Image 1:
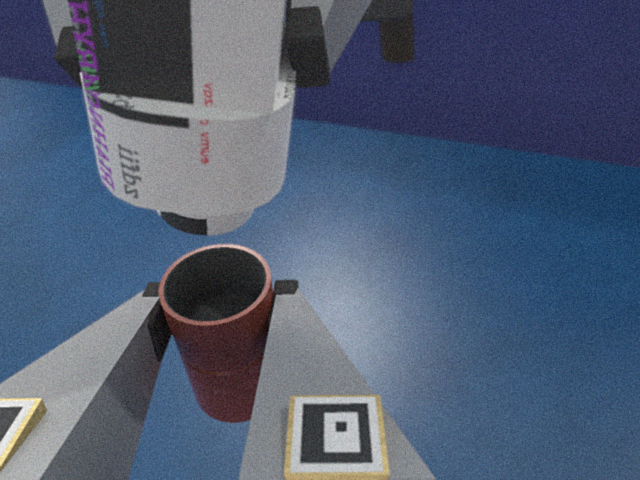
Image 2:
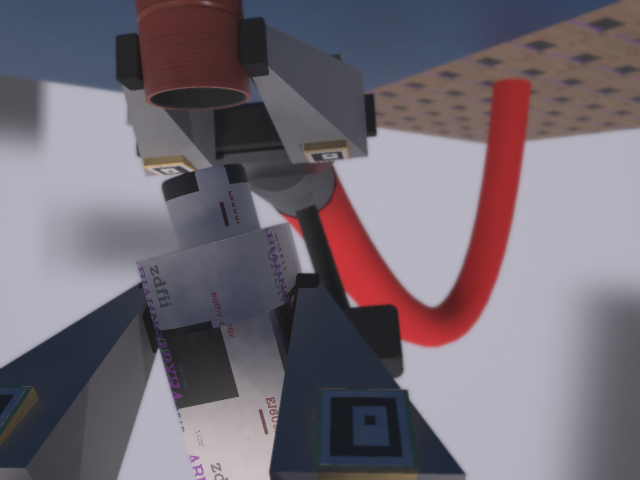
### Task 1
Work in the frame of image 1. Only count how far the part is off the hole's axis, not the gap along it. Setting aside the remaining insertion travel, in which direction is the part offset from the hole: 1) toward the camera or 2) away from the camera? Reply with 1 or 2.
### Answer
2

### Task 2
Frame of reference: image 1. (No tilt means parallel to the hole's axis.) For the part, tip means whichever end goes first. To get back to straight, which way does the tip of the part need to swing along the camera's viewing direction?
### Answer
Toward the camera

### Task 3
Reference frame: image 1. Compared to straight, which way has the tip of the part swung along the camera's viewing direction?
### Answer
Away from the camera

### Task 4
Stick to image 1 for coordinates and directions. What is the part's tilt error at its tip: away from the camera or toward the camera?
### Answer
The tip is off by 4° away from the camera.

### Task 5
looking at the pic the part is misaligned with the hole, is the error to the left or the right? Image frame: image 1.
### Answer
to the right

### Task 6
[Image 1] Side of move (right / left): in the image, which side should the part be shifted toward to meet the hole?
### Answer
Left

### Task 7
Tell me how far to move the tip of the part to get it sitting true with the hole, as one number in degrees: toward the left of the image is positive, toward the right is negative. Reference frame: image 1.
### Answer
-9°
